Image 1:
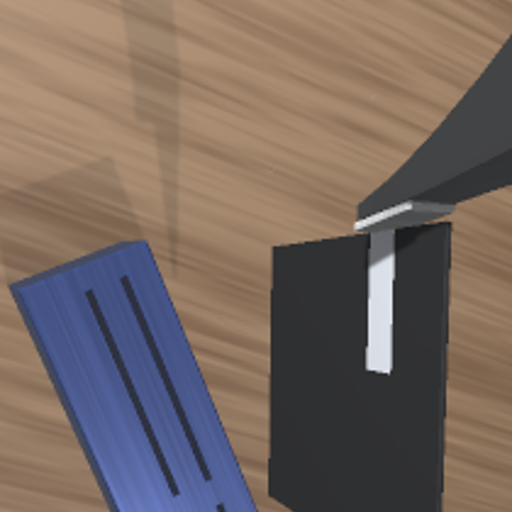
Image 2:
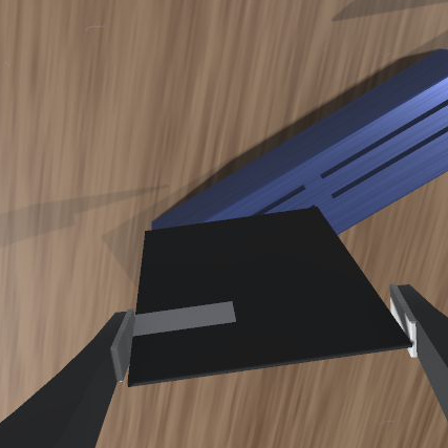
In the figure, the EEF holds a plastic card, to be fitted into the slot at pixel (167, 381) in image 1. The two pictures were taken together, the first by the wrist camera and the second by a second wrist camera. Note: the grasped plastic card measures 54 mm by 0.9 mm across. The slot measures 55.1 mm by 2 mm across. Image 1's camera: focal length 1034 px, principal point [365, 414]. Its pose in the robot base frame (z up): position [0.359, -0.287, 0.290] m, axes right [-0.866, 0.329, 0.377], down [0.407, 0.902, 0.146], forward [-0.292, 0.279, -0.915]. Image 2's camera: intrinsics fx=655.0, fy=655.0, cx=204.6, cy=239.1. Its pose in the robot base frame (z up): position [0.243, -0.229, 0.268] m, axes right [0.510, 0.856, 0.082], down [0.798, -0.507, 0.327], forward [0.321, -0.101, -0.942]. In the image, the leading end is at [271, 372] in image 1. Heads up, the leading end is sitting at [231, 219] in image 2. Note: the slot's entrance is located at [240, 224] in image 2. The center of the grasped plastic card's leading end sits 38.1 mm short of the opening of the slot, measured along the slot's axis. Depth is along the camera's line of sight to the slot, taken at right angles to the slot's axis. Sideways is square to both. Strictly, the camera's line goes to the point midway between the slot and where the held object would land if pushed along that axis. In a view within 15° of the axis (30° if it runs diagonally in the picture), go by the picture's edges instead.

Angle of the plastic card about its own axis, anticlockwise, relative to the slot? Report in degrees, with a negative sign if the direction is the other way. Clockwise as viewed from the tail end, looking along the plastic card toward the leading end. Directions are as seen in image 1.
-23.2
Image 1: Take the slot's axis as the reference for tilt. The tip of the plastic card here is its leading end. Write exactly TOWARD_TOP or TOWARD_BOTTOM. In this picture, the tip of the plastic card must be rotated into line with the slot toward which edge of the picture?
TOWARD_TOP
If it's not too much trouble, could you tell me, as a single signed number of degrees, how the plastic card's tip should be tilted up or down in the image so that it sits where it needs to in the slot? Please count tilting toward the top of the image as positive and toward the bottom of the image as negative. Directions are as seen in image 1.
+2.2°
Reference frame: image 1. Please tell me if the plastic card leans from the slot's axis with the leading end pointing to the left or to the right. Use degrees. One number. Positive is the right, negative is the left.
0.8
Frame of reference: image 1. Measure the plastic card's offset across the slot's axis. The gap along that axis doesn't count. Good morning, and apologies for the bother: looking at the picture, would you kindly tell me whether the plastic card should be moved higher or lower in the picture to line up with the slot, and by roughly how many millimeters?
Lower, by 5.7 mm
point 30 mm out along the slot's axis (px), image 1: [194, 397]
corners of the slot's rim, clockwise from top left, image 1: [120, 279], [127, 276], [211, 477], [204, 480]
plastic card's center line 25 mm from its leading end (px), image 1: [307, 381]
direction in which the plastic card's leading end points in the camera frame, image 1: [-0.36, -0.11, 0.93]
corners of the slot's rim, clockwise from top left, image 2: [177, 259], [302, 185], [305, 189], [180, 263]
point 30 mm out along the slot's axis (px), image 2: [252, 252]
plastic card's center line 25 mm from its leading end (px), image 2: [239, 248]
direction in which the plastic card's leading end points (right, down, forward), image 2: [-0.05, -0.35, 0.94]
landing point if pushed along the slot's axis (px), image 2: [218, 188]
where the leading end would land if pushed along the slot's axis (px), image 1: [227, 356]
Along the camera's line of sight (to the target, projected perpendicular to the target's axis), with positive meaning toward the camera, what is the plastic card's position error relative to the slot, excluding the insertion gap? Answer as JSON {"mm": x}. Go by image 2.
{"mm": 16.1}
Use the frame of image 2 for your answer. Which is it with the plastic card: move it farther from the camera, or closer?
Move it farther from the camera, 16.1 mm.
